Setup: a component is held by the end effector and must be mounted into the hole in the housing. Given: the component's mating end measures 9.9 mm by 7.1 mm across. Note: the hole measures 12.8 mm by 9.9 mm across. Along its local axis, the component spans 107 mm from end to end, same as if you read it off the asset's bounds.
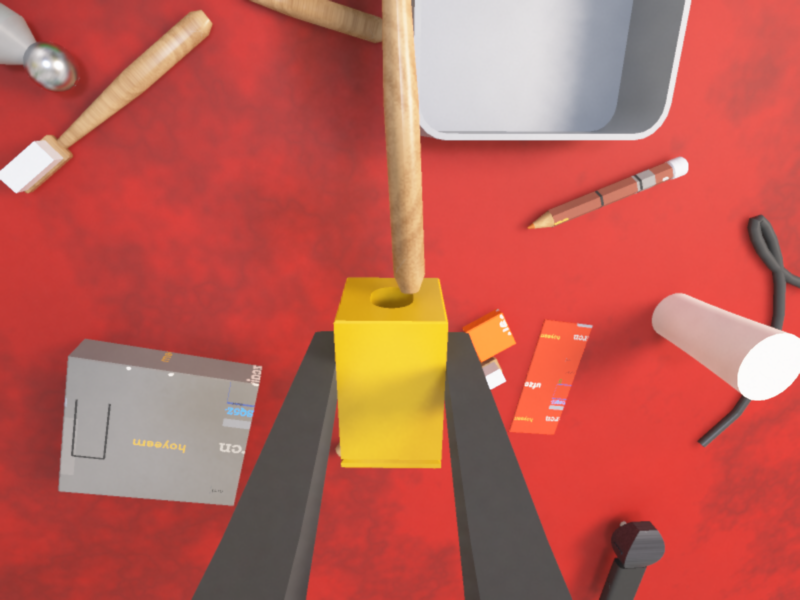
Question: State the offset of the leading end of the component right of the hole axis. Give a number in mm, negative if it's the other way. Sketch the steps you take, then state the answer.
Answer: Leading end at (409, 289), hole at (392, 297)
Gap along the axis ≈ 1.5 mm
Pushed straight in, it lands at (409, 295)
Its miss has a component of 17.7 px right
Scale that way ≈ 4.3 px/mm
Offset = 17.7 / 4.3 = 4.1 mm
Answer: 4.1
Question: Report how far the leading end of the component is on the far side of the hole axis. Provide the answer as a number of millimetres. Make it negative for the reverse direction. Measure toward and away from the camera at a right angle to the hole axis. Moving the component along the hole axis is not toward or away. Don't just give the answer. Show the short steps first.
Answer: Leading end at (409, 289), hole at (392, 297)
Gap along the axis ≈ 1.5 mm
Pushed straight in, it lands at (409, 295)
Its miss has a component of 1.9 px away from the camera
Scale that way ≈ 1.65 px/mm
Offset = 1.9 / 1.65 = 1.2 mm
Answer: 1.2
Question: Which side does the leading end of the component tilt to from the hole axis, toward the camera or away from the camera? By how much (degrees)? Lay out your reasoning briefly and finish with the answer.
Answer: If it were straight, the component would be seen about 68° from end-on
It's seen about 71° from end-on
Its tail end leans 71 - 68 = 3° away from the camera, so its leading end points toward the camera
Answer: 3° toward
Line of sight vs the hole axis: 67°
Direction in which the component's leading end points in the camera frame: [0.05, 0.93, 0.35]
